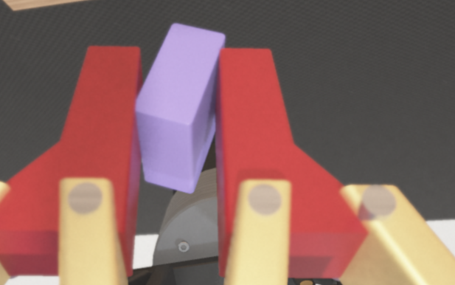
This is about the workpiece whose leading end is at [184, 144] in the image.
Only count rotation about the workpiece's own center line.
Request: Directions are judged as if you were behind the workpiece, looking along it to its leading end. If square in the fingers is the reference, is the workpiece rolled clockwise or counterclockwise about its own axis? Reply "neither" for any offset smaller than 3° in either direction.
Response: clockwise
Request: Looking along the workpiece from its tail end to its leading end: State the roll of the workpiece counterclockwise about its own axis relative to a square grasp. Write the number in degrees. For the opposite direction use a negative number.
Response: -17
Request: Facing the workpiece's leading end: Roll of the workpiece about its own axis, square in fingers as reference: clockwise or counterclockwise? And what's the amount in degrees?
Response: 17° counterclockwise
